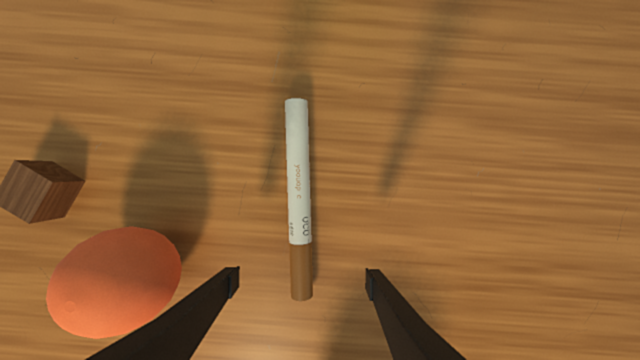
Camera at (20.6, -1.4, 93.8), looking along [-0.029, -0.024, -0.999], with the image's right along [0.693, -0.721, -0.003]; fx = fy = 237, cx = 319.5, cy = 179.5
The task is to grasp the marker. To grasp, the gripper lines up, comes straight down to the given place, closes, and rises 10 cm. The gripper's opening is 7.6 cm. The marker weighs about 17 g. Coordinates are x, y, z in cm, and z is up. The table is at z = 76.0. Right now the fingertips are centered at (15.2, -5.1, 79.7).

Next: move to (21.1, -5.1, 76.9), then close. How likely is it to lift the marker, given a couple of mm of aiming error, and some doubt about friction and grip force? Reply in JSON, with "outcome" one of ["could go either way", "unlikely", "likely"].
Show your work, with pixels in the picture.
Open fingertips: (309, 201) and (415, 202)
Their height above the table: 0.9 cm
Way in: a finger hits the marker at (299, 208).
Answer: {"outcome": "unlikely"}
